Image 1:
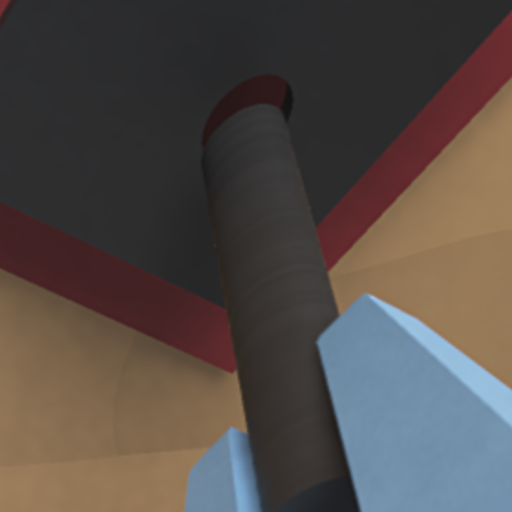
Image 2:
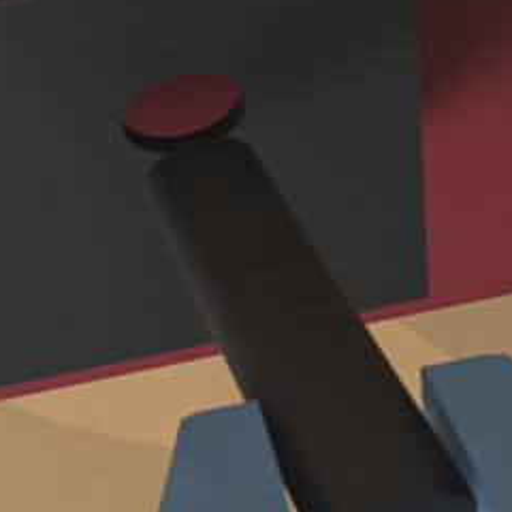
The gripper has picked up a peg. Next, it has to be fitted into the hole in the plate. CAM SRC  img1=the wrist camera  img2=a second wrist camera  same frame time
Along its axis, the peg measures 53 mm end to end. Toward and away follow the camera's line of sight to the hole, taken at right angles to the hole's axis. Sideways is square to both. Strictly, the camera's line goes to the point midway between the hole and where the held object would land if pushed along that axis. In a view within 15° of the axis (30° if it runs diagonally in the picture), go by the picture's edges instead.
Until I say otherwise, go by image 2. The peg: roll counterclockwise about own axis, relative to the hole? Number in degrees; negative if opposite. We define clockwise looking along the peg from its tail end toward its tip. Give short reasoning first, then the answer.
Across its tip, its midline runs from [145, 189] to [253, 156]
Matched to the hole, that would run from [145, 189] to [253, 156]
So it's rolled about 0°
Answer: 0
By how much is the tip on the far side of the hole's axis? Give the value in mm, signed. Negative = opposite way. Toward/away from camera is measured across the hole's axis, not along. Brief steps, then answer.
Image 2: tip at [199, 172], hole at [184, 113]
Image 1: tip at [242, 144], hole at [246, 122]
Let g be the gap along the axis, d the offset away from image 2's camera, and s the offset to the right in image 2
s ≈ -0.2 mm
In image 2 it looks 6.3 mm out along the axis: 0.5 g + 0.86 d = 6.3
In image 1 it looks 2.1 mm out along the axis: 0.51 g - 0.69 d + 0.51 s = 2.1
Solving: g = 8.0 mm, d = 2.7 mm
Answer: 2.7
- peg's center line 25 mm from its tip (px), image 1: [274, 288]
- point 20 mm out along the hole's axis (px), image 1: [284, 208]
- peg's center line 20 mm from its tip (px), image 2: [258, 279]
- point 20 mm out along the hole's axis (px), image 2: [214, 215]
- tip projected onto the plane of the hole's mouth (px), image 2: [188, 134]
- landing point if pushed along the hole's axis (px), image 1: [229, 113]
